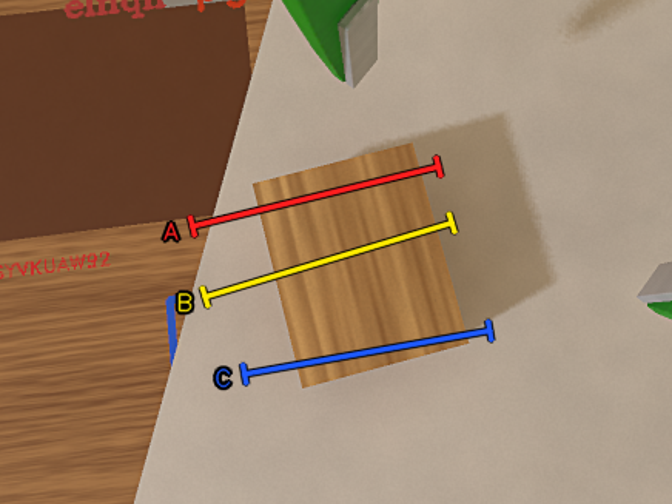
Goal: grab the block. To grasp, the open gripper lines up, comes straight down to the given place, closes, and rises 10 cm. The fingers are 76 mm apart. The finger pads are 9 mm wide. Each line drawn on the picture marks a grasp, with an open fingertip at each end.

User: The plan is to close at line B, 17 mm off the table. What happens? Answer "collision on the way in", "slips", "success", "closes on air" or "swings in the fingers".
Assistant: success
